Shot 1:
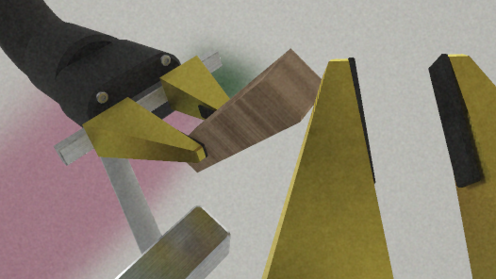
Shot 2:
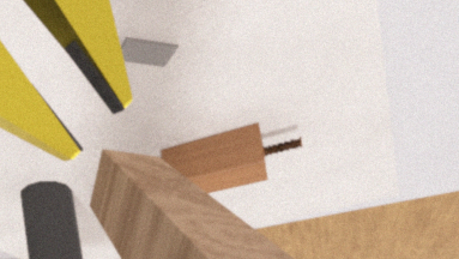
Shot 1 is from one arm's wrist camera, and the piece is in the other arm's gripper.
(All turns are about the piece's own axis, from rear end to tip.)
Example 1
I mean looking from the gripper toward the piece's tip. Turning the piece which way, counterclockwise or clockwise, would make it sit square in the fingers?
Counterclockwise

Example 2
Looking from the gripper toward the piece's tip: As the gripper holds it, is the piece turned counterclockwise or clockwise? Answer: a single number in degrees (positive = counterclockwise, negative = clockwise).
-11

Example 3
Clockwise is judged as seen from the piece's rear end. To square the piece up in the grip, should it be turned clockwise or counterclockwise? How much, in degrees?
11 degrees counterclockwise

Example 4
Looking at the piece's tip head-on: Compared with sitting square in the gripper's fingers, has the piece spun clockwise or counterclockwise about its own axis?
Counterclockwise
